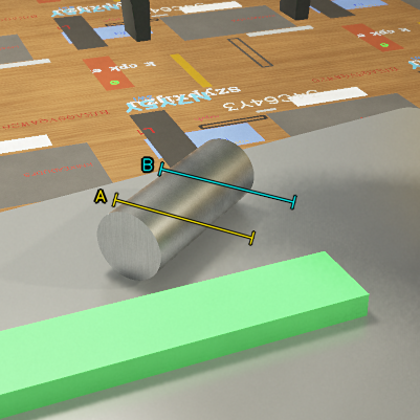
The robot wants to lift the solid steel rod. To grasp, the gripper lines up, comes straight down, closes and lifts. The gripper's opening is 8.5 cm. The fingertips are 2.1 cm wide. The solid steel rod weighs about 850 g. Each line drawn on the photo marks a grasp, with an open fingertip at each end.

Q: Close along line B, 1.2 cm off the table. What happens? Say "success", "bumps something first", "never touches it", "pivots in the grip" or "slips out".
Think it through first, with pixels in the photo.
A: Open fingertips: [160, 169] and [293, 202]
Way in: clear.
The fingers overlap it by 2.6 cm from their tips.
Width at the pads: 3.8 cm
Once gripped, the pads press on it head-on.
Weight: about 850 g
Center of mass: [180, 205], 4.4 cm horizontally from the middle of where it's gripped
That's more twist than the pads can resist.
Answer: pivots in the grip
